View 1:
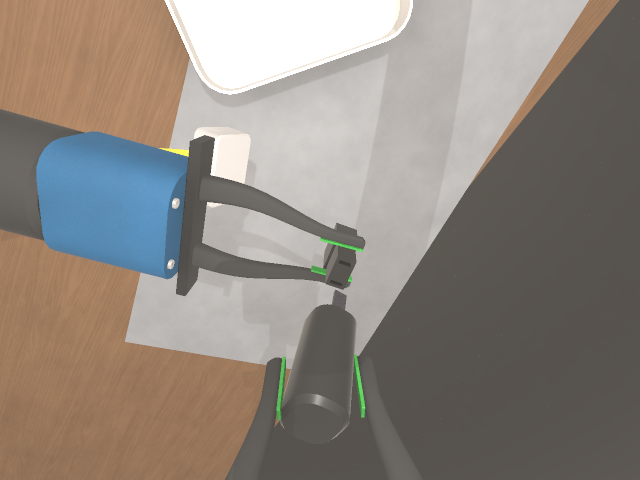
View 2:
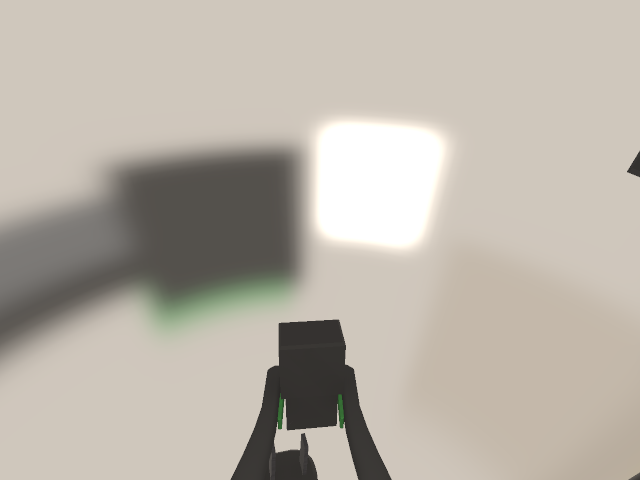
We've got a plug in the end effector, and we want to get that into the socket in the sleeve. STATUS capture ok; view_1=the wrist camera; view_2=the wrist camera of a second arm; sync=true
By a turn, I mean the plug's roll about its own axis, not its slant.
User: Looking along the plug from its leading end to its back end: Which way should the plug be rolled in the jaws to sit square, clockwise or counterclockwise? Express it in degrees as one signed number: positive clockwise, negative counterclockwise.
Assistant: 30
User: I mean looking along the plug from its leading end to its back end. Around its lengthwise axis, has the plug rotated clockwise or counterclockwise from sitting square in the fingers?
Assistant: Counterclockwise
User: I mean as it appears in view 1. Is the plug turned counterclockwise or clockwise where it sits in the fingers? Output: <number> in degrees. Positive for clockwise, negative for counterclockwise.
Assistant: 30
